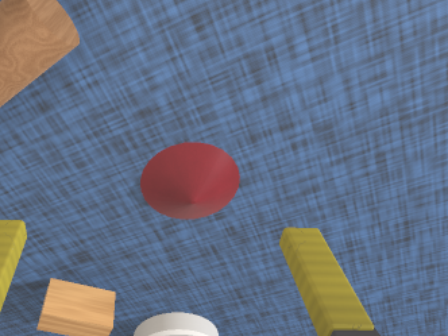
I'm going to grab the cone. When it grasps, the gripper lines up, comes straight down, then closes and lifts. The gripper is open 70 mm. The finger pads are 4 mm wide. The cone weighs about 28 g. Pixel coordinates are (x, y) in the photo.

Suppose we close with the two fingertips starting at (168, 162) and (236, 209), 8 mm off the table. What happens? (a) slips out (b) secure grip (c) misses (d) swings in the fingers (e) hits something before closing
a
